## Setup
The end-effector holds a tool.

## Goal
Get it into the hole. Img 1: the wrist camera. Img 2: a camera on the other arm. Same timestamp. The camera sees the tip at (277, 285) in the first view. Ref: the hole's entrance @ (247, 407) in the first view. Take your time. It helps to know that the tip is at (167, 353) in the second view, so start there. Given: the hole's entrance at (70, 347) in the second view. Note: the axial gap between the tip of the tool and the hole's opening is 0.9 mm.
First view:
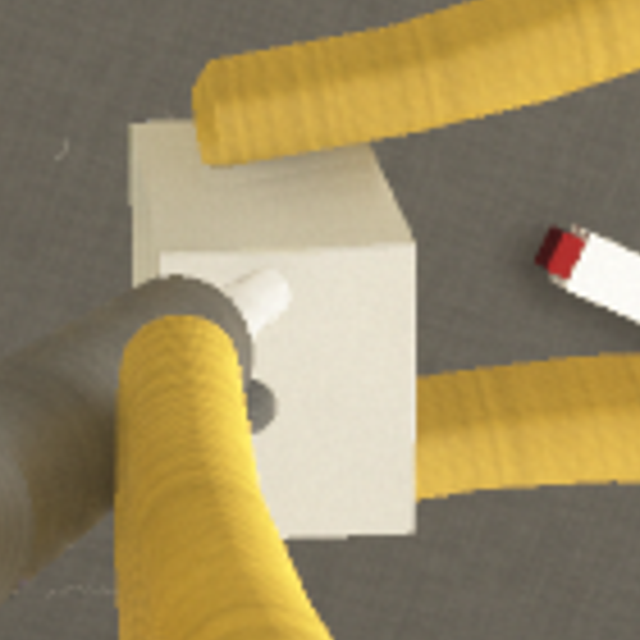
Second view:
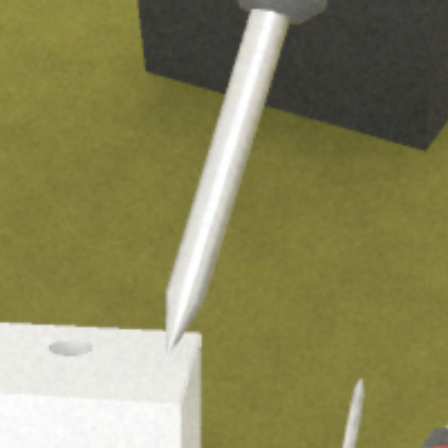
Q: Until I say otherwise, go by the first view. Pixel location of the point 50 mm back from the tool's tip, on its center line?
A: (140, 378)
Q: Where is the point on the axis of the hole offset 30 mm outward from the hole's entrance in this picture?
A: (295, 585)
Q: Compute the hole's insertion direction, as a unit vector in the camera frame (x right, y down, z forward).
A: [-0.05, -0.19, 0.98]
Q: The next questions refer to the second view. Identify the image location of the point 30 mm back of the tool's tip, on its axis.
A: (252, 75)
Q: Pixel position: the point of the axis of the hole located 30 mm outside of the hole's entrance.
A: (67, 69)
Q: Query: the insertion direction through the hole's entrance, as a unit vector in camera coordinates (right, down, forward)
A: [0.01, 0.97, 0.26]
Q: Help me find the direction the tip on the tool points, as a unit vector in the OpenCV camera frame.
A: [-0.29, 0.96, 0.01]
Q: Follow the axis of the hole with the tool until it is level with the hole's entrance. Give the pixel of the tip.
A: (167, 361)
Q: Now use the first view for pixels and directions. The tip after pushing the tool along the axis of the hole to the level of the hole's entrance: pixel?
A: (276, 281)
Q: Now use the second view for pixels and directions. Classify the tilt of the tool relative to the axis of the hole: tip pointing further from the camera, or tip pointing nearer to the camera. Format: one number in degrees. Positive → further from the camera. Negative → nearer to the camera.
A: -15
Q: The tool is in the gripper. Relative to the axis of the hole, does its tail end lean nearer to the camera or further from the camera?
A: further
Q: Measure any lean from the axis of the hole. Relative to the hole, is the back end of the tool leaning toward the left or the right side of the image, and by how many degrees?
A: Toward the right side, 17 degrees
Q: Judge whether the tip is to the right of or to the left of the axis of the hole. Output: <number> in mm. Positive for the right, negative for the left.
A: 10
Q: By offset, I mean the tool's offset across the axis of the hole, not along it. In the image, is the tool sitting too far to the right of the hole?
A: Yes
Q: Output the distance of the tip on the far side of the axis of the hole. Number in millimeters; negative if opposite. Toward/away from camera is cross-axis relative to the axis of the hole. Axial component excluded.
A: -4
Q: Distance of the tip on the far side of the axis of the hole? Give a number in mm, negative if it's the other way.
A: -4
